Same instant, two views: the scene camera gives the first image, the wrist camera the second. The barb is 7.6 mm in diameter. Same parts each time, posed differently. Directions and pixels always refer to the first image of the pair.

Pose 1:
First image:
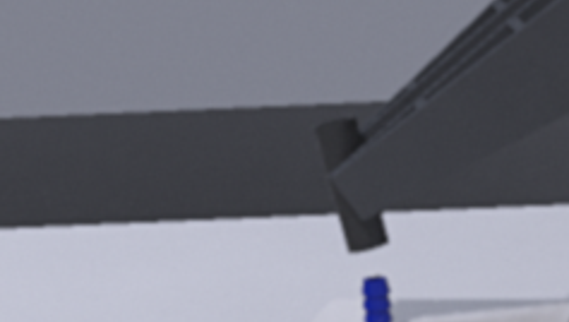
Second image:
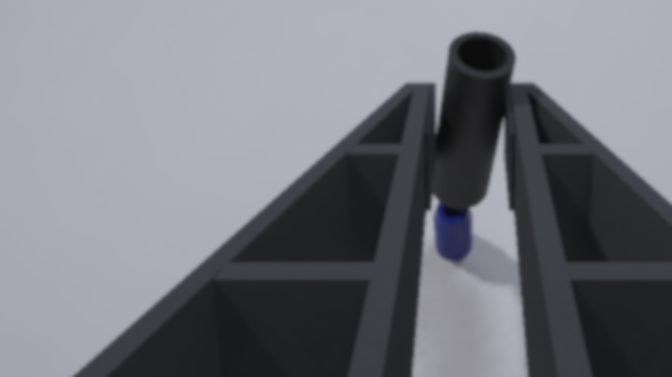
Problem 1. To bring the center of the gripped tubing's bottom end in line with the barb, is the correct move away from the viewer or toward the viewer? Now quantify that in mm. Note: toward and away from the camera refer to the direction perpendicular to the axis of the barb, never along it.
1.2 mm toward
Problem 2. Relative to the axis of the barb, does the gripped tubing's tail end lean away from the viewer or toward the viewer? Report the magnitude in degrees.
7° away
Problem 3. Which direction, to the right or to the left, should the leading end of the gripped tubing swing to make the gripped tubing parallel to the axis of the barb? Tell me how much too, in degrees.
11° left
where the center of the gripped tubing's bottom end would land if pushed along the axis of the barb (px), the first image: [371, 277]

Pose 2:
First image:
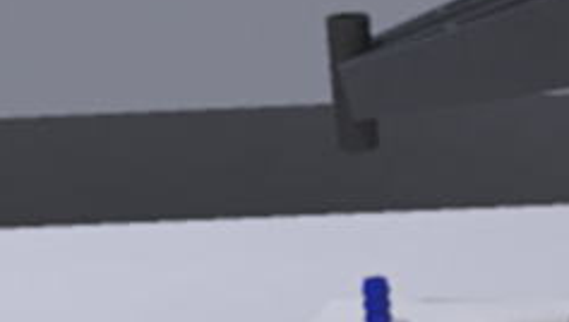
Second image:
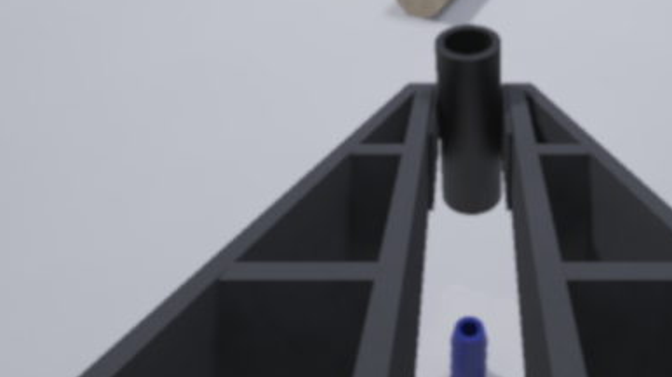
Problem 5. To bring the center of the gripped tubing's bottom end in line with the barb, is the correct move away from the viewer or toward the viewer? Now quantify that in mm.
0.2 mm away
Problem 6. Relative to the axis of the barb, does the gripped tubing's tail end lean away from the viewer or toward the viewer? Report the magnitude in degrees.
2° toward
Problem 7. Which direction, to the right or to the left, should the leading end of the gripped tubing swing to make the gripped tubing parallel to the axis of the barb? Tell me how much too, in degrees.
0°
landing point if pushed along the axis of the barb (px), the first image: [369, 279]

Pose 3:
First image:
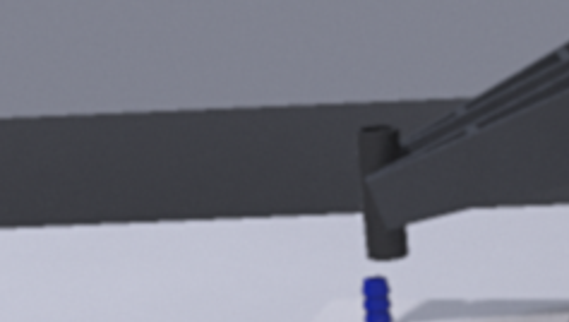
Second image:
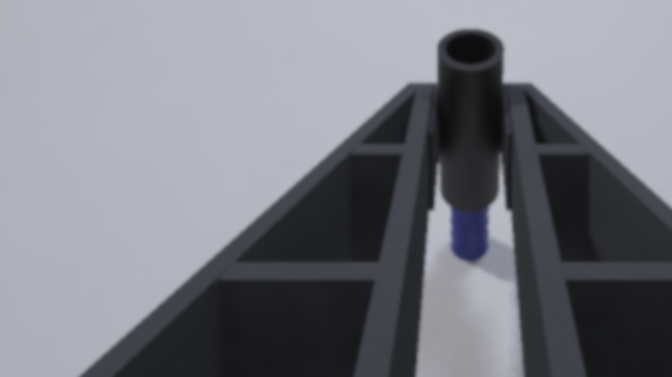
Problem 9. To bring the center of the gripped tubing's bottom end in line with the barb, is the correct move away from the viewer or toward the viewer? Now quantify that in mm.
0.2 mm toward
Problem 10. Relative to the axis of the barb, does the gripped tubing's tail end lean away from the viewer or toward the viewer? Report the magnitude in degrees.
0°
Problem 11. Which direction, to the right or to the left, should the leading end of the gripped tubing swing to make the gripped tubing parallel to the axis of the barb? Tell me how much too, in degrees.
0°
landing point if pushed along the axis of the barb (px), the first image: [389, 277]

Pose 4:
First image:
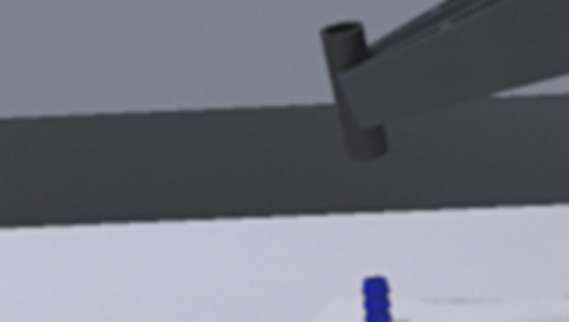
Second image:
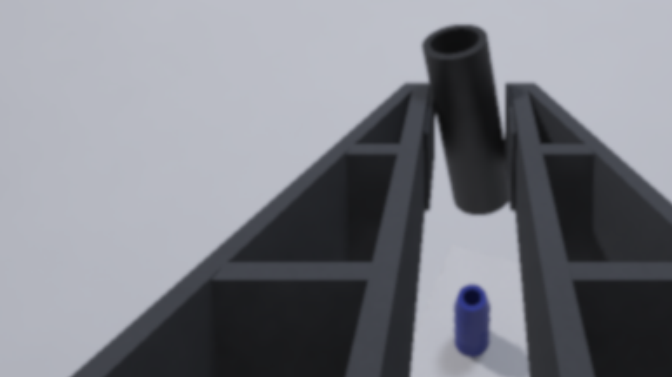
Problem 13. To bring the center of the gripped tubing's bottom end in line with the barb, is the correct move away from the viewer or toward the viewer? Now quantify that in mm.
1.9 mm toward
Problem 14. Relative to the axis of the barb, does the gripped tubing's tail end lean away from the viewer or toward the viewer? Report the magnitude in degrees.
9° toward
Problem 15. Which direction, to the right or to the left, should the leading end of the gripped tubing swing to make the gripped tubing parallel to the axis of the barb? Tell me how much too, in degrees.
7° left
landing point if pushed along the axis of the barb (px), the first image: [378, 276]
